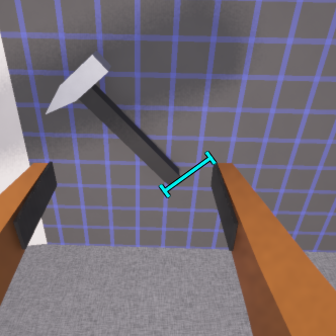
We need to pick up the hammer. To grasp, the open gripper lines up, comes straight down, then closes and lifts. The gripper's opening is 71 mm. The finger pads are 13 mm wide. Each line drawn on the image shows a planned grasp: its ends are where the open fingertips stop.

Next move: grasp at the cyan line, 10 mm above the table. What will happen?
A finger catches its edge, and pushes it aside.
